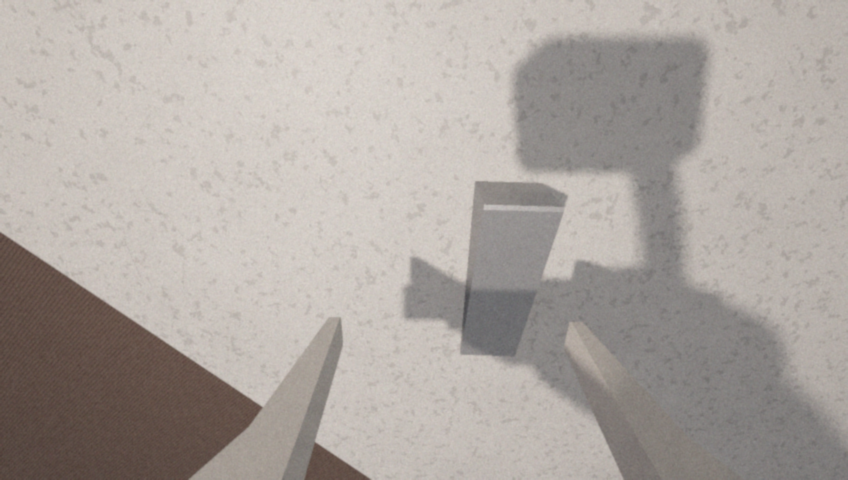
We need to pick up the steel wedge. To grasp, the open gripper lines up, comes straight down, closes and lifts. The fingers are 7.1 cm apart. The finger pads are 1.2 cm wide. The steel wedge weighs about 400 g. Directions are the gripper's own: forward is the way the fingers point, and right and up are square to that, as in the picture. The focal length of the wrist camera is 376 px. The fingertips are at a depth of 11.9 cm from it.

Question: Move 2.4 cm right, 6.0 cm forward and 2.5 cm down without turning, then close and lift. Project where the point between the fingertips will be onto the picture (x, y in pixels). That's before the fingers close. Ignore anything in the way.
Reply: [492, 293]

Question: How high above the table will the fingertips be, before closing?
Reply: 0.8 cm

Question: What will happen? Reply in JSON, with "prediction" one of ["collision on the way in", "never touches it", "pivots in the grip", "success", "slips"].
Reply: {"prediction": "success"}

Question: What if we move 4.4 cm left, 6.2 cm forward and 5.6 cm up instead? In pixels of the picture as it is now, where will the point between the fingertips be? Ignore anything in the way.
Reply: [340, 116]

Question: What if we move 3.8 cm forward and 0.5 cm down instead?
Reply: [448, 281]

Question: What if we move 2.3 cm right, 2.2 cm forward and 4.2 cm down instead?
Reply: [501, 378]

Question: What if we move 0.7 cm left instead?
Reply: [433, 331]

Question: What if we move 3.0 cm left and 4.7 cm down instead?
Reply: [365, 430]

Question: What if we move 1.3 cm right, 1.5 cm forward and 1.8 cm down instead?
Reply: [483, 344]

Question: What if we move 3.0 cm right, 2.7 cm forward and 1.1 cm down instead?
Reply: [525, 310]

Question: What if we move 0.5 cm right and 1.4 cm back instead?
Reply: [476, 363]
